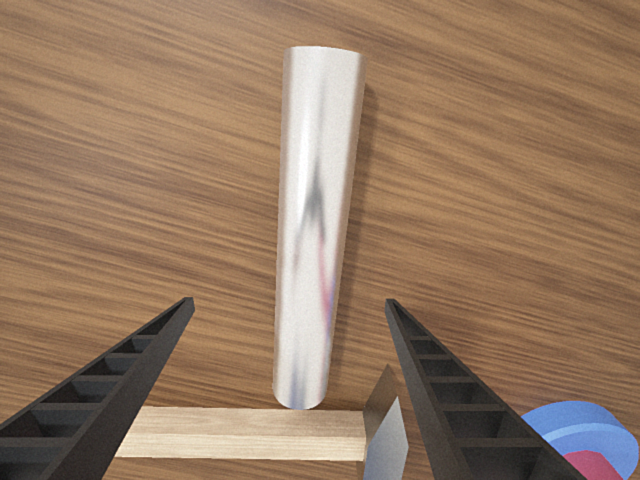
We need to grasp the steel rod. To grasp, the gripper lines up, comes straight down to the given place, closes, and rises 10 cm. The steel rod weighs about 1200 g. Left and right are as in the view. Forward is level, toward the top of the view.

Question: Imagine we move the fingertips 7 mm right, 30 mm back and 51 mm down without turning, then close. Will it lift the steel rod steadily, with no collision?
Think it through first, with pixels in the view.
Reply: Open fingertips: (248, 297) and (375, 297)
Their height above the table: 8 mm
Way in: clear.
The fingers overlap it by 26 mm from their tips.
Width at the pads: 33 mm
Once gripped, the pads press on it head-on.
Weight: about 1200 g
Center of mass: (310, 256), 30 mm horizontally from the middle of where it's gripped
That's more twist than the pads can resist.
Answer: No

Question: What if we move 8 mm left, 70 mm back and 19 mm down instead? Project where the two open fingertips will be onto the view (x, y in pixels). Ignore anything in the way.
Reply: (214, 396) and (352, 396)

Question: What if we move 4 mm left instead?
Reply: (184, 303) and (375, 304)

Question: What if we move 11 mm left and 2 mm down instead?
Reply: (165, 301) and (354, 302)

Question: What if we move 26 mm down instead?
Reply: (215, 271) and (373, 272)

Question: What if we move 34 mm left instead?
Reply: (105, 304) and (296, 305)

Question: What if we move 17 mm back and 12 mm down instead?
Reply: (210, 319) and (376, 320)
